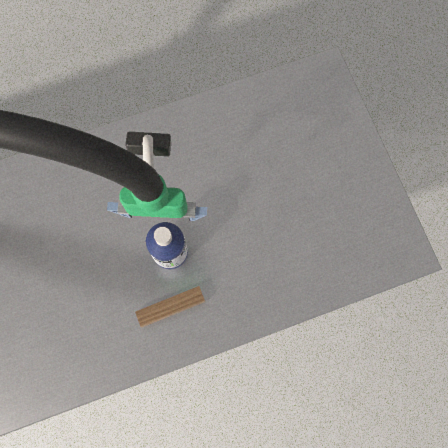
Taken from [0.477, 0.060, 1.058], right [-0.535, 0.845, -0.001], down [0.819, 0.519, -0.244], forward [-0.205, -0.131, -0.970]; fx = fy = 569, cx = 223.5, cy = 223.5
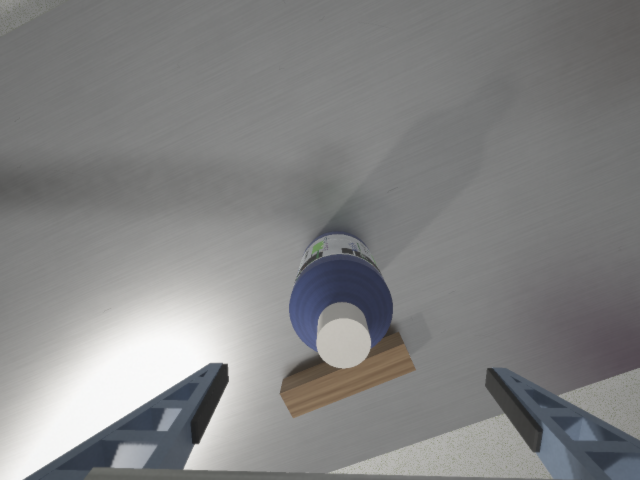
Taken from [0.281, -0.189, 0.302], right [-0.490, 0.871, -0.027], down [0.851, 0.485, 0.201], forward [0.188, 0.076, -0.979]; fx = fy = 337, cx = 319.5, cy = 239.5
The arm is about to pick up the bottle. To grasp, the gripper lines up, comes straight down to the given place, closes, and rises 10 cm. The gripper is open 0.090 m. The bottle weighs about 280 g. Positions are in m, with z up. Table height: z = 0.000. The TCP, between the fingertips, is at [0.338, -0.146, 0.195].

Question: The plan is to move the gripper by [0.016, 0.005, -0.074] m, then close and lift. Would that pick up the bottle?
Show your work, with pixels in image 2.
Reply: Open fingertips: [262, 322] and [418, 324]
Their height above the table: 0.120 m
Way in: clear.
The fingers overlap it by 0.022 m from their tips.
Width at the pads: 0.027 m
Once gripped, the pads press on it head-on.
Weight: about 280 g
Center of mass: [338, 287], 0.001 m horizontally from the middle of where it's gripped
The pads can hold that.
Answer: Yes.

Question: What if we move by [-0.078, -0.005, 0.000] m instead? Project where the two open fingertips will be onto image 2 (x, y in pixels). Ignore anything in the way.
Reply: [325, 169] and [621, 170]

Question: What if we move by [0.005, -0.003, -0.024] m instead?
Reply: [234, 344] and [447, 347]

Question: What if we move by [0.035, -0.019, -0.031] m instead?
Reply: [178, 373] and [375, 376]
